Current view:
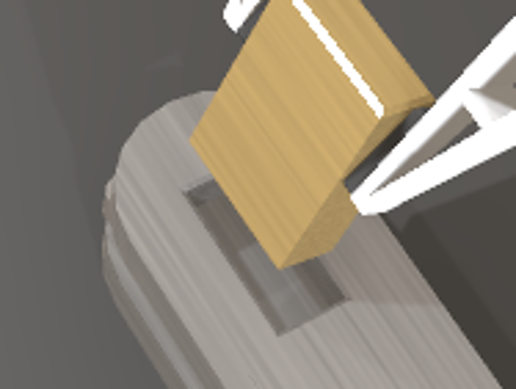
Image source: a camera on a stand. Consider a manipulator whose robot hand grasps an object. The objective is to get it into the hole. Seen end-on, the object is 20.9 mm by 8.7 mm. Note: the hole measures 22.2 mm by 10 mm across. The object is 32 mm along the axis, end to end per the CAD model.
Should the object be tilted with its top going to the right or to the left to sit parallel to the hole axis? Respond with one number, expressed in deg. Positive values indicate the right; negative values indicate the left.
-11
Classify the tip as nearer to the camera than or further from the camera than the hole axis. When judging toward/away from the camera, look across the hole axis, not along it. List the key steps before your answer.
Tip at (257, 198), hole at (265, 242)
Gap along the axis ≈ 3.5 mm
Pushed straight in, it lands at (253, 210)
Its miss has a component of 26.9 px further from the camera
Scale that way ≈ 6.99 px/mm
Offset = 26.9 / 6.99 = 3.8 mm
Answer: further
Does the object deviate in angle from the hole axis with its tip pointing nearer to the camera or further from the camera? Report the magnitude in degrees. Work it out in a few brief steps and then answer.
If it were straight, the object would be seen about 28° from end-on
It's seen about 43° from end-on
Its top leans 43 - 28 = 15° further from the camera, so its tip points nearer to the camera
Answer: nearer, 15 deg
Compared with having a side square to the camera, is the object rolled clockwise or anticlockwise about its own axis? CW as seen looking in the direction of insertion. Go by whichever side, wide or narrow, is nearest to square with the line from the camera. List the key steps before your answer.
Across its tip, its midline runs from (215, 139) to (300, 259)
Square to the camera, that would run from (191, 156) to (323, 240)
So it's rolled about 30° clockwise
Answer: clockwise
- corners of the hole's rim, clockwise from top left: (186, 190), (251, 157), (346, 295), (280, 330)
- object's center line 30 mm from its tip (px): (351, 50)
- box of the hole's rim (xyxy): [186, 157, 346, 330]
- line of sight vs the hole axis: 27 deg
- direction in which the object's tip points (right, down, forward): [-0.27, 0.64, 0.72]
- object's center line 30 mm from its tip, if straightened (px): (291, 82)
